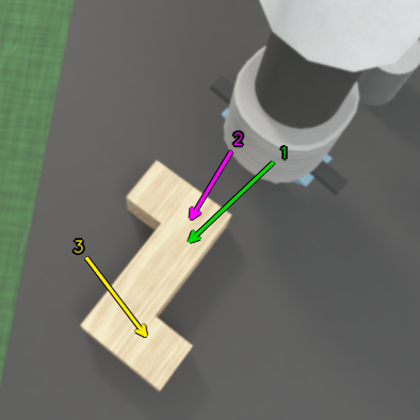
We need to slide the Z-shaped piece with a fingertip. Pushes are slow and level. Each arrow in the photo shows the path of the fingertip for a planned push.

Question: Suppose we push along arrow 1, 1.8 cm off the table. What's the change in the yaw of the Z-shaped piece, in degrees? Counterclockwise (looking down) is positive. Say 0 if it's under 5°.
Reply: 0
